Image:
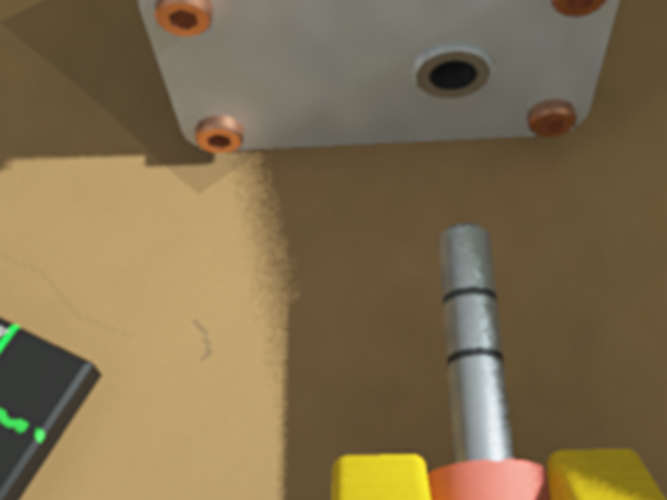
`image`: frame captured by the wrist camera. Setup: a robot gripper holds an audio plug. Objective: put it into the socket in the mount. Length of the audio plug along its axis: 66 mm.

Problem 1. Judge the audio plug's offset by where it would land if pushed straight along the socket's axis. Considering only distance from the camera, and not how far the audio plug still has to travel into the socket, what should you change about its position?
Move it closer to the camera

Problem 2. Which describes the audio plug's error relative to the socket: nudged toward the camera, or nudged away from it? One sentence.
It's nudged away from the camera.

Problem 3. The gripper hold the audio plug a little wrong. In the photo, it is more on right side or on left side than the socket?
Left side

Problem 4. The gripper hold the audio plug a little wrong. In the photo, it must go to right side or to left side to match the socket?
Right side
